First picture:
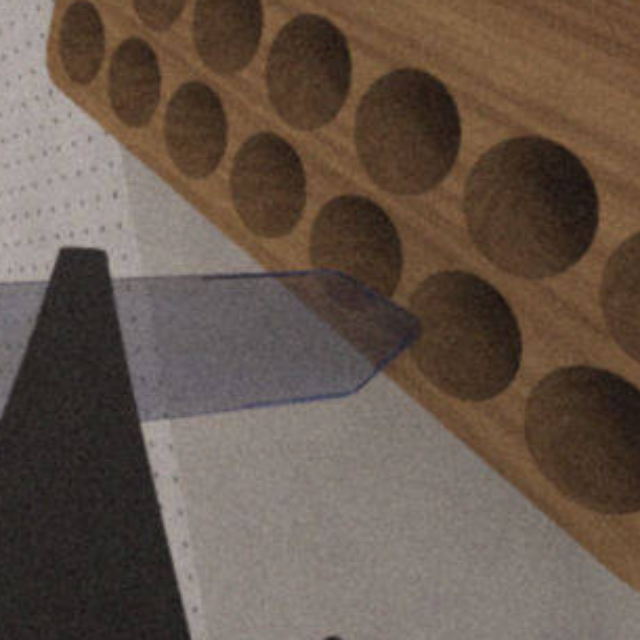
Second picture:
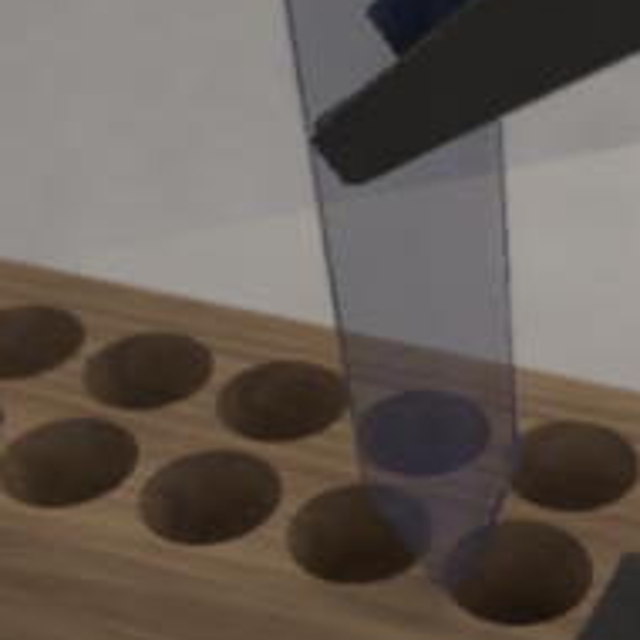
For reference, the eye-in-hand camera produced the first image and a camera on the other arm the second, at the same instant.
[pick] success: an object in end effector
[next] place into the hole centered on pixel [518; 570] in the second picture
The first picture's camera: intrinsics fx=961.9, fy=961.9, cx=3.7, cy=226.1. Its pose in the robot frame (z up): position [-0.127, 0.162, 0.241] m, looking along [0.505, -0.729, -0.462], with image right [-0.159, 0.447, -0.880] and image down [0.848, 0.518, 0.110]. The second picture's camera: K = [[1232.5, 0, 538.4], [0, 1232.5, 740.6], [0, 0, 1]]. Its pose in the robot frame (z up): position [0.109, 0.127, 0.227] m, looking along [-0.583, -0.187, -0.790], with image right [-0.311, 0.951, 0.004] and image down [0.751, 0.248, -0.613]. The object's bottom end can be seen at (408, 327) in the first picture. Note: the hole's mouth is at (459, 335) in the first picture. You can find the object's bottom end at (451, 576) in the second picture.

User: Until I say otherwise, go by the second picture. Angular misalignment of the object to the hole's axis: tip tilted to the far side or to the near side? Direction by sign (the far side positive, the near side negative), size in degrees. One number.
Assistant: -6
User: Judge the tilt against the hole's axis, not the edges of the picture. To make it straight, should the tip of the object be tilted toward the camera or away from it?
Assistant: The tip should be tilted 6° away from the camera.
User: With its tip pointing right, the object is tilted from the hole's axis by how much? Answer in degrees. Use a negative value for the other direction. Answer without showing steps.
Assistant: 2
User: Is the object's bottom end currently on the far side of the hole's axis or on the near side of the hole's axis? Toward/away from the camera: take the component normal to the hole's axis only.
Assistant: near side
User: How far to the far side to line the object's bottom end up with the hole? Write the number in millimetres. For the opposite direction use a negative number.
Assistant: 1.3
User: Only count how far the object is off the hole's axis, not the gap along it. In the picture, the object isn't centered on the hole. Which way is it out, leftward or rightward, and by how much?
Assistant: Leftward, 11.1 mm
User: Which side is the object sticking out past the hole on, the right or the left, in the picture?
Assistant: left
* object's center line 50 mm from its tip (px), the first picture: (210, 343)
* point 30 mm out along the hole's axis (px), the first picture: (346, 363)
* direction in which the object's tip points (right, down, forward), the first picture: [0.89, -0.01, 0.45]
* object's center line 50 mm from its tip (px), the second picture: (420, 287)
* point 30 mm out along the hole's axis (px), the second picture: (516, 423)
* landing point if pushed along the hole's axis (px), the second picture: (451, 578)
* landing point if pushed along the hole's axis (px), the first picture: (410, 326)
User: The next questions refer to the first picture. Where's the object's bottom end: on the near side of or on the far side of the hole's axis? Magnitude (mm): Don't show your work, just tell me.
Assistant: far side, 10.5 mm
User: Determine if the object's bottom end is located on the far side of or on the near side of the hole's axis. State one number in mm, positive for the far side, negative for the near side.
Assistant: 10.5
